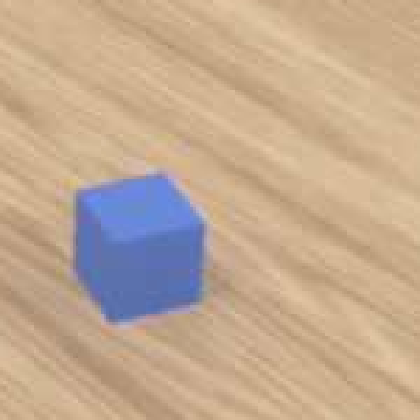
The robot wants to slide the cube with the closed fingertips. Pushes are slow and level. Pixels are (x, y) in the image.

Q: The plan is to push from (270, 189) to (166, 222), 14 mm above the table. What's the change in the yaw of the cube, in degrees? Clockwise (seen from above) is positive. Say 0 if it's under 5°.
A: 0
